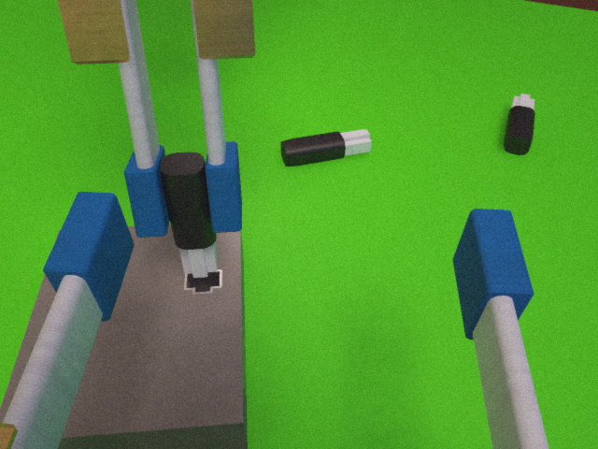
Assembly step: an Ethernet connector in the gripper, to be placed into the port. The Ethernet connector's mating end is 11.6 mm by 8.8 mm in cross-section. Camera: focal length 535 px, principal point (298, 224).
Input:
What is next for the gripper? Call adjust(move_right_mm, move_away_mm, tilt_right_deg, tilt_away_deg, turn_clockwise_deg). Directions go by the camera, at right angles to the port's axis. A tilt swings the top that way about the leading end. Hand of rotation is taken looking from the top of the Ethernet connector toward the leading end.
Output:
adjust(-0.2, -0.2, 0, 0, 0)
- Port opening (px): (203, 279)
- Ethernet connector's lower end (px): (201, 266)
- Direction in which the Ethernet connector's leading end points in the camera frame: [0.00, 0.72, 0.69]
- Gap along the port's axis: 7.3 mm
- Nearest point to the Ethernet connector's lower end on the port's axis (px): (200, 266)
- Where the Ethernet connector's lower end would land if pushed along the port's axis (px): (203, 279)
